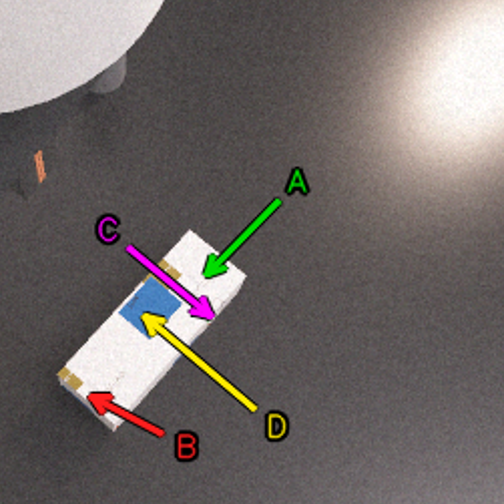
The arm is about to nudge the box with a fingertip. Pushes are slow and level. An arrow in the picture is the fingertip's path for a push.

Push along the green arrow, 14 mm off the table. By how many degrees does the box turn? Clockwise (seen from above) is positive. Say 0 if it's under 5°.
0
